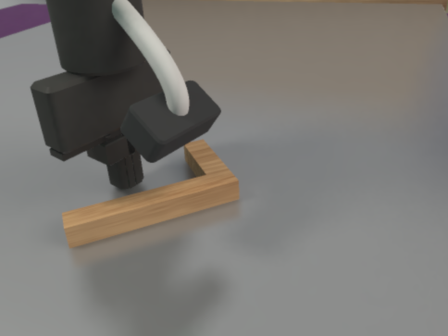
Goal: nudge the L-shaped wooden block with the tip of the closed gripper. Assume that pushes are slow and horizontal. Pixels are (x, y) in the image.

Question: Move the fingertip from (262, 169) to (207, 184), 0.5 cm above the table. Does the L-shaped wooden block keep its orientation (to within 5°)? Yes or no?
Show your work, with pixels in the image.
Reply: In the image, it goes mostly left.
The center of mass is at (172, 191).
The push's line passes through the center of mass.
Pushing left, through the center of mass, slides it with almost no turn.
Answer: Yes
